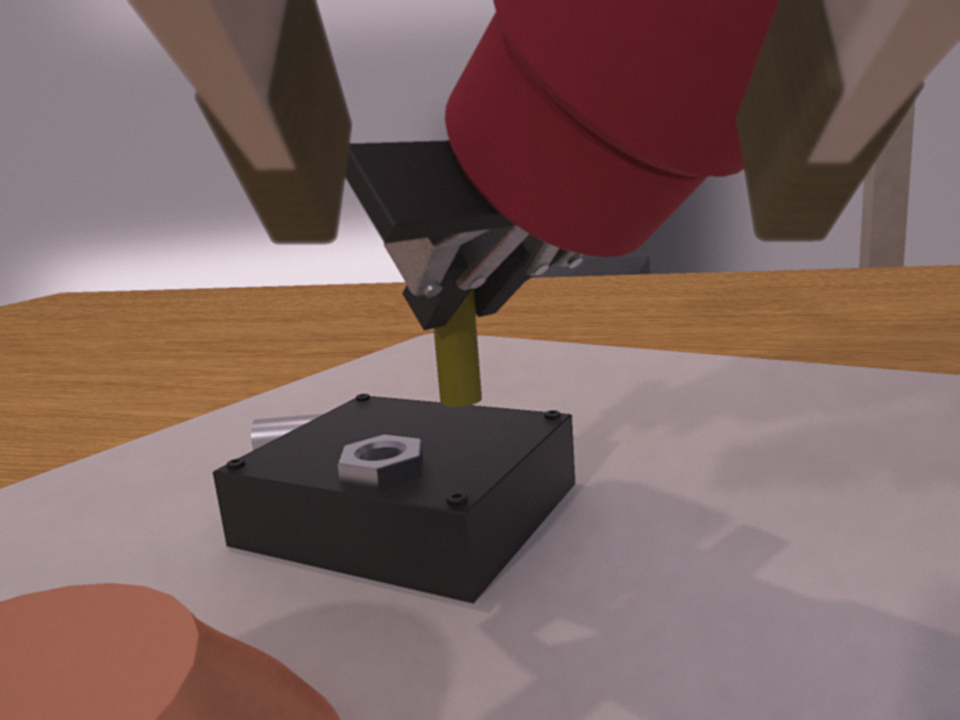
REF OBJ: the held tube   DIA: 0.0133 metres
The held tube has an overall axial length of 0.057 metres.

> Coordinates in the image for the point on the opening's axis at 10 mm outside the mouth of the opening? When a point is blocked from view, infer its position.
(376, 420)
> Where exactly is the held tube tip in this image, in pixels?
(461, 400)
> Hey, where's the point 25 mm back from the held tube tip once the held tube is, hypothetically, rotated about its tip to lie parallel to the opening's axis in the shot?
(454, 322)
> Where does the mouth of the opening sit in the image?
(380, 450)
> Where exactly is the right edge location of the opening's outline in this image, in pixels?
(401, 447)
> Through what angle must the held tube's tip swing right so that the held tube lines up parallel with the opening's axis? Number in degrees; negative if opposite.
0.4
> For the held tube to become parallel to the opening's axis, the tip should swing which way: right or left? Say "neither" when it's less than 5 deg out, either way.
neither
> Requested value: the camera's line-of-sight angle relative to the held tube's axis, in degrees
73.2 deg
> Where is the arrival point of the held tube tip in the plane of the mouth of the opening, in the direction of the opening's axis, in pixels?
(464, 441)
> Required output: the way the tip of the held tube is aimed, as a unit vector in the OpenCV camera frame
[0.08, 0.97, 0.24]
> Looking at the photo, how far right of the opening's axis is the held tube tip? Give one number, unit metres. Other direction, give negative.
0.0268
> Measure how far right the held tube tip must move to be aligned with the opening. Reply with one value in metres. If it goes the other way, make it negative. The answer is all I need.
-0.0268
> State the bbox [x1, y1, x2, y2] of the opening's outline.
[359, 442, 401, 458]
